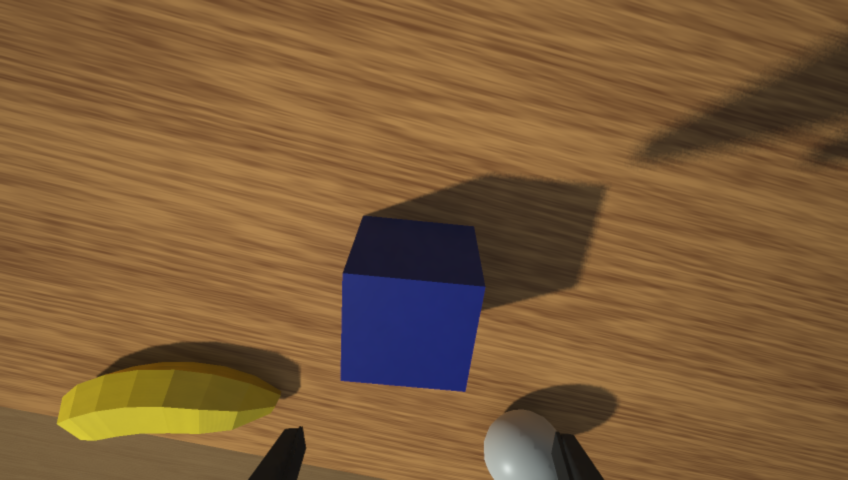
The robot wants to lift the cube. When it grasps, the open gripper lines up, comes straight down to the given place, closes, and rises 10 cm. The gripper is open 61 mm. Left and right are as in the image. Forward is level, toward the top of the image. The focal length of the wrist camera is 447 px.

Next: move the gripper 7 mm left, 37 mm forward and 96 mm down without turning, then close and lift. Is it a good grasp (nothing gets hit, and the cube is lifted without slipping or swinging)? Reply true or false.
false
